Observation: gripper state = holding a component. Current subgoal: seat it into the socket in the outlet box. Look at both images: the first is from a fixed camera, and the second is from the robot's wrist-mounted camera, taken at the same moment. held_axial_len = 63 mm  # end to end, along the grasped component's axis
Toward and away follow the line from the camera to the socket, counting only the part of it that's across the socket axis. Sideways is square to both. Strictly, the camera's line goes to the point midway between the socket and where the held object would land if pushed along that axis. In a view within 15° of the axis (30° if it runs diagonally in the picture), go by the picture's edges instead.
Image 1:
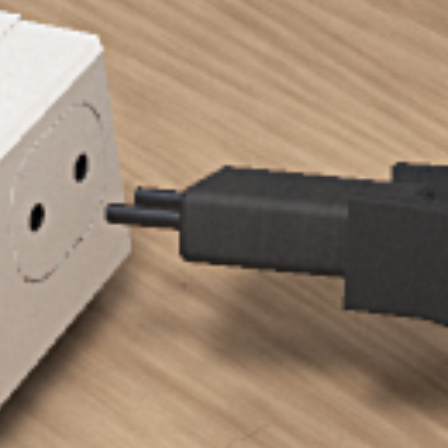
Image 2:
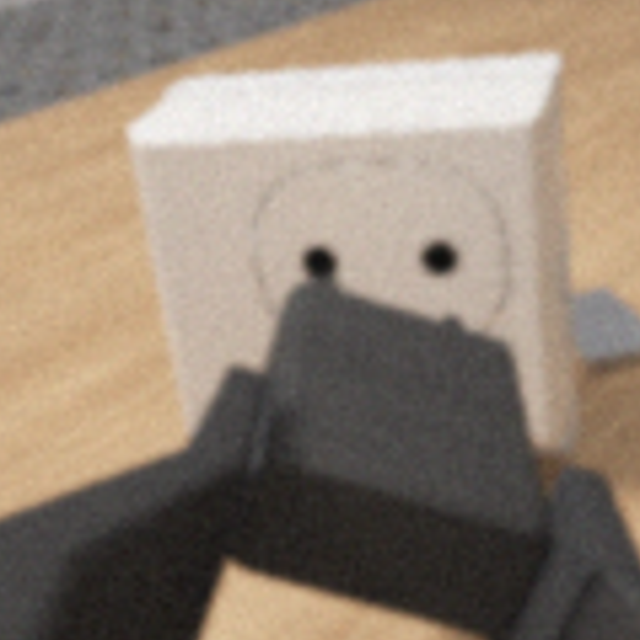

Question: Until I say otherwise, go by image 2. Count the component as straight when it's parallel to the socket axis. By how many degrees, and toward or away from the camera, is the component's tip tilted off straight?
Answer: 5 degrees, away from the camera.
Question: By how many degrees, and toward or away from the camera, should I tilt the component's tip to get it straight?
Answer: 5 degrees, toward the camera.
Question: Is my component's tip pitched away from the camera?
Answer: Yes.
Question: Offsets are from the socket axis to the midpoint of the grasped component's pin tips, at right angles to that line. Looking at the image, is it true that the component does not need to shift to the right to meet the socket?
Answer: Yes
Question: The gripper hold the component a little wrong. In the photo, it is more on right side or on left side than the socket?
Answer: Right side
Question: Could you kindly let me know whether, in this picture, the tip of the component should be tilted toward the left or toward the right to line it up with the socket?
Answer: The tip should be tilted toward the right.
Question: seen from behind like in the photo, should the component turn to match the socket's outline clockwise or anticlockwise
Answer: anticlockwise
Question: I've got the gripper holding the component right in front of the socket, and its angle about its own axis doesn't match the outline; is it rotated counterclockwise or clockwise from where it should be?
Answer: It's rotated 25° clockwise from where it should be.
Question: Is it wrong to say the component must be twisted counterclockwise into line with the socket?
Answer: No
